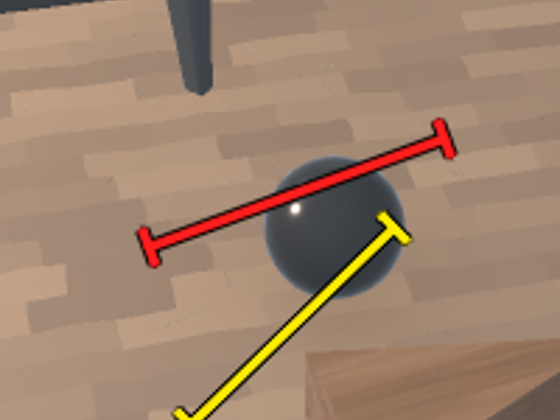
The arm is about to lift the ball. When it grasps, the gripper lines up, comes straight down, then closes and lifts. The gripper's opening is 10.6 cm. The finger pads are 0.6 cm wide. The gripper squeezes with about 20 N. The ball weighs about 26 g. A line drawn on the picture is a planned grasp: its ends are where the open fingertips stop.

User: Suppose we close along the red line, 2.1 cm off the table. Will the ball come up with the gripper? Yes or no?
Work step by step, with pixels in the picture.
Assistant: Open fingertips: [148, 247] and [444, 138]
Way in: clear.
The fingers overlap it by 1.4 cm from their tips.
They meet a corner or a slope.
That's too steep for friction to hold.
Answer: No
